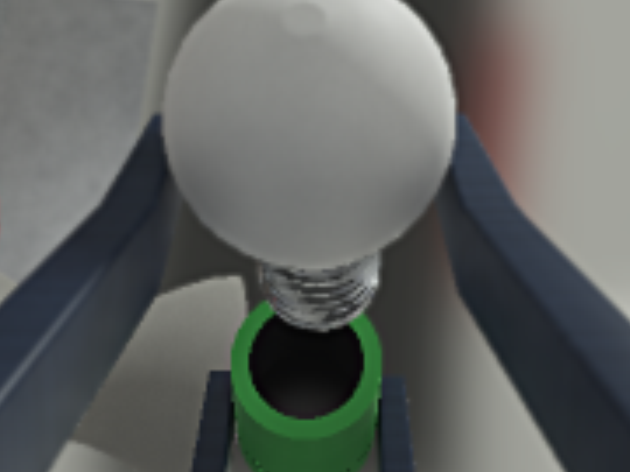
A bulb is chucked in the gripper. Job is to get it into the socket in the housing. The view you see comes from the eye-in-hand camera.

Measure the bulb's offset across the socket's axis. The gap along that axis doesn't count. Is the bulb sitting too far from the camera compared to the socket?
Yes
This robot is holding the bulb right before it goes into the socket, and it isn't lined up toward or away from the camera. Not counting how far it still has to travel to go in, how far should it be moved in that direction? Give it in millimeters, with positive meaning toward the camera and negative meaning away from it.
+2 mm
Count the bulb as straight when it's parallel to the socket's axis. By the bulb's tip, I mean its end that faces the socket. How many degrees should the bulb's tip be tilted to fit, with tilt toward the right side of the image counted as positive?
-2.3°
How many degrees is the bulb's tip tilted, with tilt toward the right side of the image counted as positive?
2.3°
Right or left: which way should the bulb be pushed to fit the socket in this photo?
It should be pushed to the left.
